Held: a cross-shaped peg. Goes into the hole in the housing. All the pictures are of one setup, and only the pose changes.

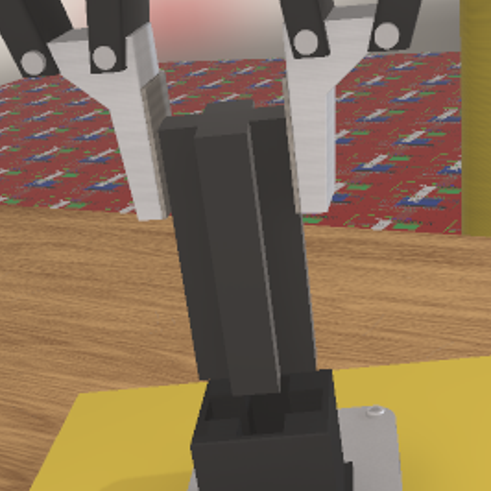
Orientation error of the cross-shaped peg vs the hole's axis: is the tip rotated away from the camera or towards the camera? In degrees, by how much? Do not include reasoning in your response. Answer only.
away, 2°

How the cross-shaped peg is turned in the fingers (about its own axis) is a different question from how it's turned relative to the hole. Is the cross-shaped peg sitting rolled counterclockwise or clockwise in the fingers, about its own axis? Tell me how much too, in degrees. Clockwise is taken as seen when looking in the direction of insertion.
counterclockwise, 8°

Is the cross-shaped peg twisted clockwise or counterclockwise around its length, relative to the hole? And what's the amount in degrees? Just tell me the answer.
counterclockwise, 2°

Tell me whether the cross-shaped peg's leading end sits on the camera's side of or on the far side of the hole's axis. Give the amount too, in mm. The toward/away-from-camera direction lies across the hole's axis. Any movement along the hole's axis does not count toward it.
far side, 3.4 mm

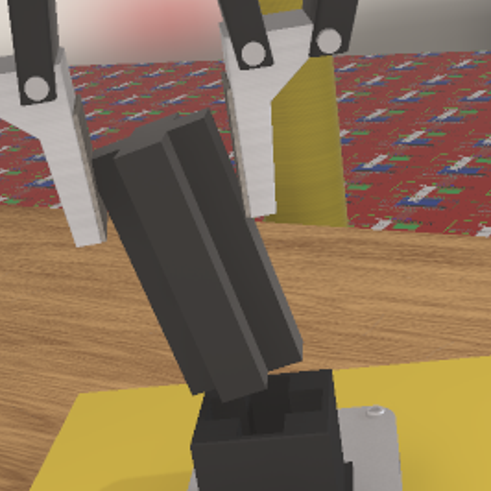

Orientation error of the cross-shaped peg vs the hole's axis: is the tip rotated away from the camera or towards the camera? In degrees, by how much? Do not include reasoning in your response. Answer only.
towards, 2°

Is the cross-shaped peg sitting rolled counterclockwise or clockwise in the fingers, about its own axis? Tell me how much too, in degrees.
clockwise, 9°

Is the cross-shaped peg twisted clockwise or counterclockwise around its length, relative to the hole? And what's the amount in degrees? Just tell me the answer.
counterclockwise, 2°

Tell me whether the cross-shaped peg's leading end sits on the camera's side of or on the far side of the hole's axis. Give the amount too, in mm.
far side, 3.5 mm

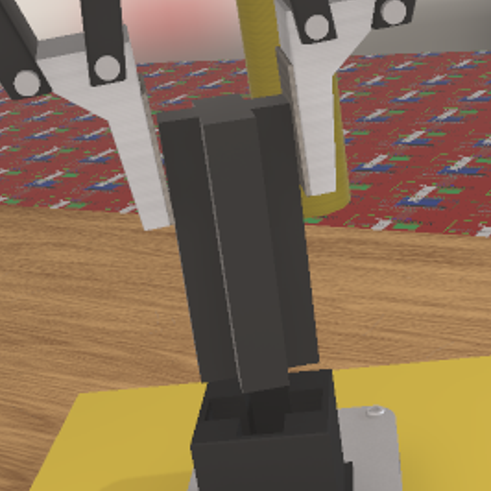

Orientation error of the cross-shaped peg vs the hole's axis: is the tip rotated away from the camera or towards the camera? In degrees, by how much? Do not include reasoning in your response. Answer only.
0°

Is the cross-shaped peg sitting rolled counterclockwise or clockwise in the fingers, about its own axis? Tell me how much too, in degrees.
0°

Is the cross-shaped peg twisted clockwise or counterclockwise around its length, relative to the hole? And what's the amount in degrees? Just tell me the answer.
counterclockwise, 13°

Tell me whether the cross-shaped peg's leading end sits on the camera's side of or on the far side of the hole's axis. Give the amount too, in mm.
0.0 mm

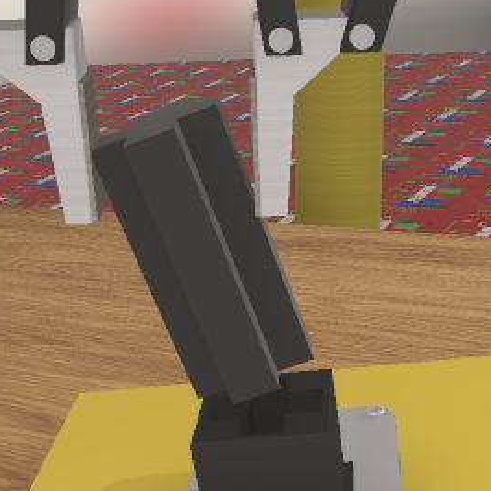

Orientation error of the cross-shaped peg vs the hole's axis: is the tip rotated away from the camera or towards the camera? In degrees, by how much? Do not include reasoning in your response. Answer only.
towards, 1°

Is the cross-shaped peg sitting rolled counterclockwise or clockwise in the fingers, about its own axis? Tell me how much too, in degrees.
0°

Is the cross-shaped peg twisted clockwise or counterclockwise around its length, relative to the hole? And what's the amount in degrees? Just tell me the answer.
counterclockwise, 6°

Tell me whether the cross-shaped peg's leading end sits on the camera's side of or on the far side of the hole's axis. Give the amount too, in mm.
camera's side, 5.5 mm

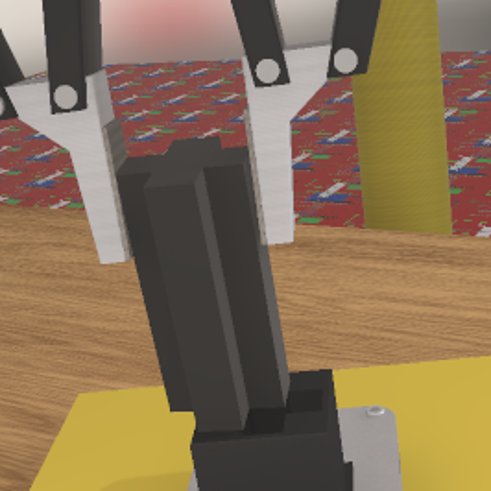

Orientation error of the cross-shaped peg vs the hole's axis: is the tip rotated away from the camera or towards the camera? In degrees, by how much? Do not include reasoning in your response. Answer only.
away, 5°

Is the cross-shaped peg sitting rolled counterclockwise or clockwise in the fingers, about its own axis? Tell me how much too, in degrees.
clockwise, 7°

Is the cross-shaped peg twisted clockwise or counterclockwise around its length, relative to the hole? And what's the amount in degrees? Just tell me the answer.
clockwise, 5°

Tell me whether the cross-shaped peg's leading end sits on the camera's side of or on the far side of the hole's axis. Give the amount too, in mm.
far side, 2.3 mm

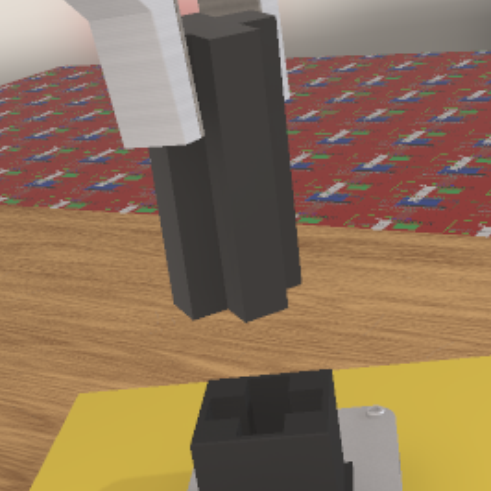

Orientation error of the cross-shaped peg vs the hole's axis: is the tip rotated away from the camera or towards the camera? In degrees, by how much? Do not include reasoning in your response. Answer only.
away, 4°

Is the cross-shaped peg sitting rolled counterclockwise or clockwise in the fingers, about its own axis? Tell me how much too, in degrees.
clockwise, 31°

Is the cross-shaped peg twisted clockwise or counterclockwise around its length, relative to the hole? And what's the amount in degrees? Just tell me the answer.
counterclockwise, 33°

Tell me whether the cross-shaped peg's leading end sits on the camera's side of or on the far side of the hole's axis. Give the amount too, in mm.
far side, 0.8 mm

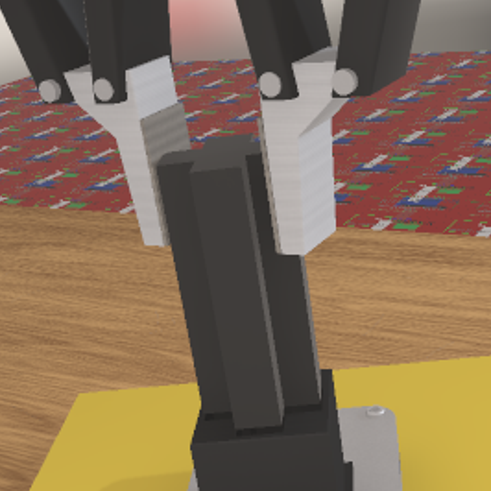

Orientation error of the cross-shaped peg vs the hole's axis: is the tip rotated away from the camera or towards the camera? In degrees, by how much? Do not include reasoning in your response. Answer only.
0°

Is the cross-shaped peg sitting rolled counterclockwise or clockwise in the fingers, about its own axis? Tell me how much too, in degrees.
counterclockwise, 25°

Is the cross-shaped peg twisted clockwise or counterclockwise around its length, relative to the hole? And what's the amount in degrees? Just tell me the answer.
0°

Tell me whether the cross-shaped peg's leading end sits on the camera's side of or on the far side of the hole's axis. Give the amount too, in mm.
camera's side, 0.1 mm

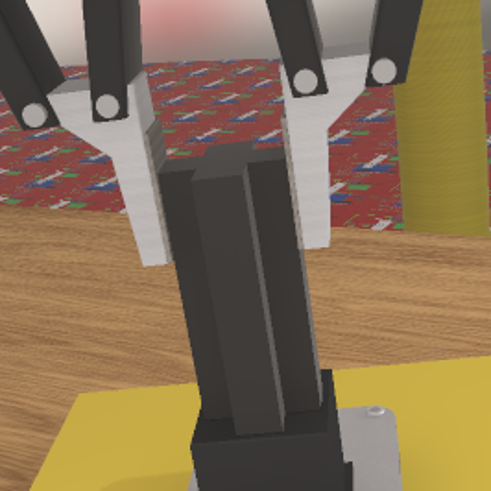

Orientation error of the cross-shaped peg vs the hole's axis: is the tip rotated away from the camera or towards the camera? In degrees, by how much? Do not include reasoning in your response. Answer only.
0°

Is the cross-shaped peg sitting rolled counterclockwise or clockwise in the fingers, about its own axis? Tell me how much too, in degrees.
0°

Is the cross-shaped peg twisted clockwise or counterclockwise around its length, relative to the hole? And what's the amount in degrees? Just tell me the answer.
0°

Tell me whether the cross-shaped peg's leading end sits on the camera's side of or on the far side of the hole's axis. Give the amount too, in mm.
0.0 mm
